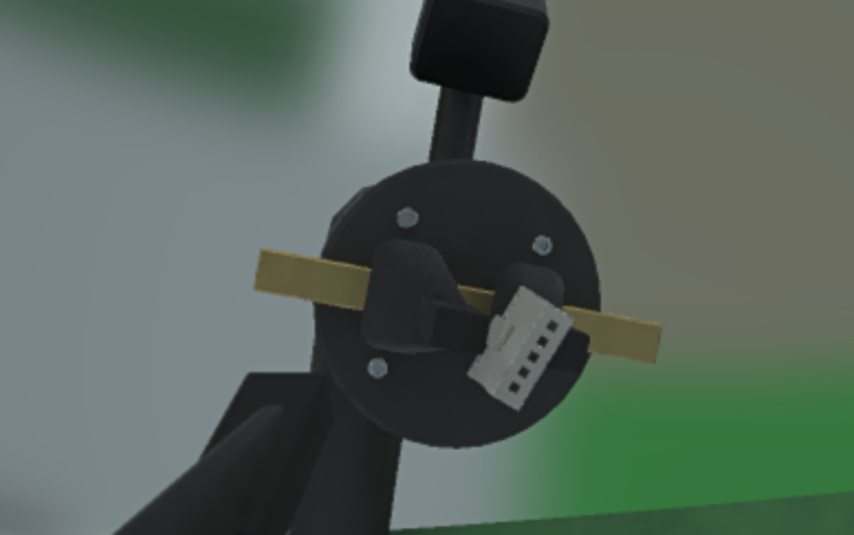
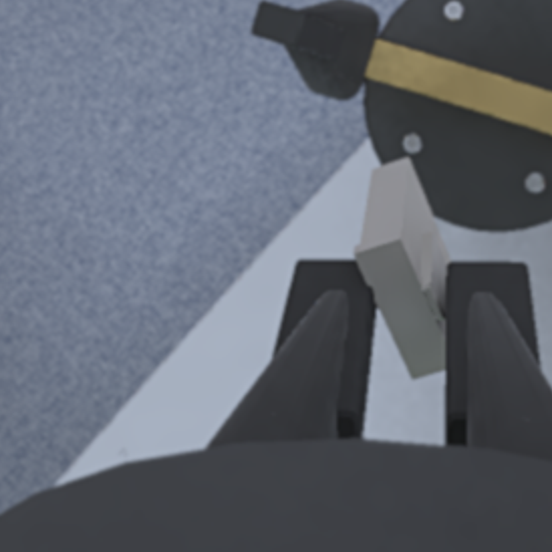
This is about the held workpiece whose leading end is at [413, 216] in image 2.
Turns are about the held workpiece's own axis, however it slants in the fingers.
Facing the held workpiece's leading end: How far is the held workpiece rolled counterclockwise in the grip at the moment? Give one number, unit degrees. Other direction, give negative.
-20.7

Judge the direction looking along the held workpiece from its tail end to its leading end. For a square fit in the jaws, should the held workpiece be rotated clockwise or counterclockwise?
Clockwise

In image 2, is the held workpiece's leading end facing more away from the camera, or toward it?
Away
